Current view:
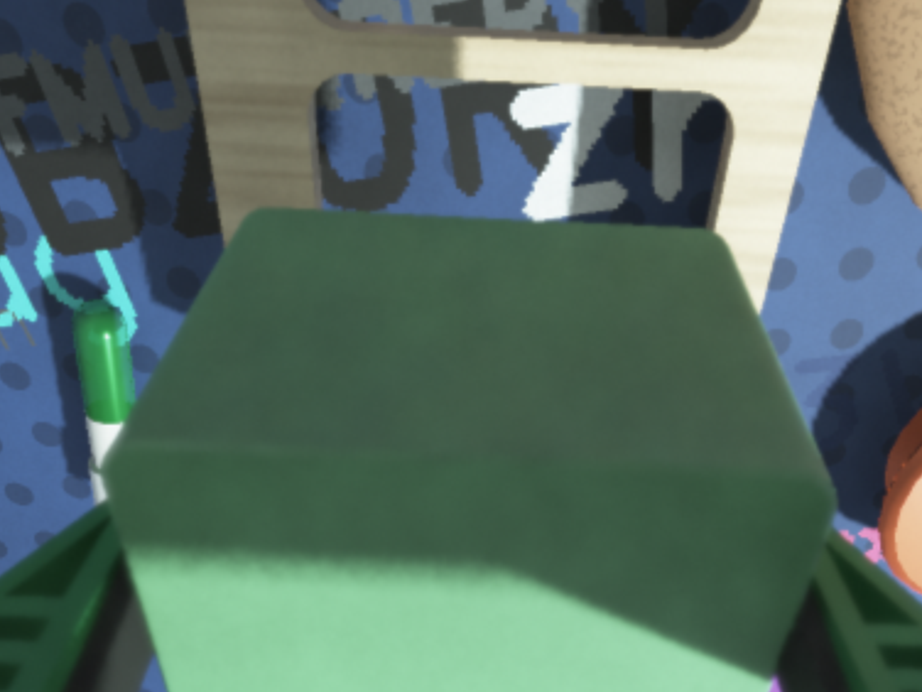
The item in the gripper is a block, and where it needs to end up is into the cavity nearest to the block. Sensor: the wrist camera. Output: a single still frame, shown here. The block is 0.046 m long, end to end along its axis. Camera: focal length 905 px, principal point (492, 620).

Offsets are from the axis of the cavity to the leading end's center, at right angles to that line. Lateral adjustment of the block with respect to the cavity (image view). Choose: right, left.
Right

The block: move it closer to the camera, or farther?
Closer

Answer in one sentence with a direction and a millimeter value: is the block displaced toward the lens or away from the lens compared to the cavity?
It is displaced 2.2 mm away from the lens.

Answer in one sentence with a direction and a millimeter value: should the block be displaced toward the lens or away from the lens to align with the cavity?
It should be displaced 2.2 mm toward the lens.
